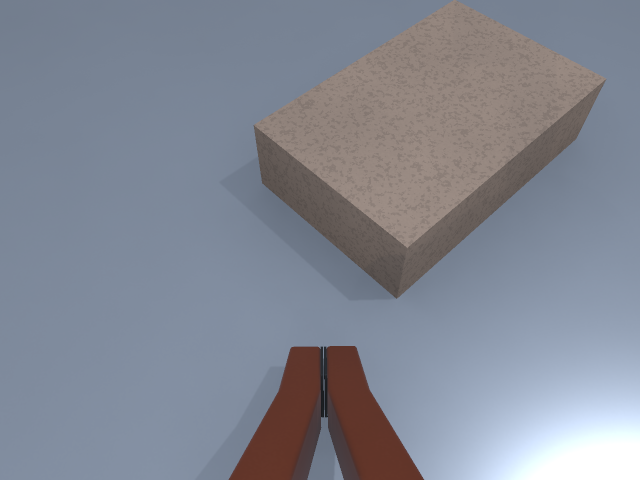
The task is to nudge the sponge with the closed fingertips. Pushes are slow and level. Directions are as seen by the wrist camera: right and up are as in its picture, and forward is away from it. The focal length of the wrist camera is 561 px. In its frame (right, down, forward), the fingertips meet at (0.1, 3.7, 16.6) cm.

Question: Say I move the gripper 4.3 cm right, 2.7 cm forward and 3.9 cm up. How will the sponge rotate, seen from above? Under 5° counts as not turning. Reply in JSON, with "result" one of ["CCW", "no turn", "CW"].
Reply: {"result": "CCW"}
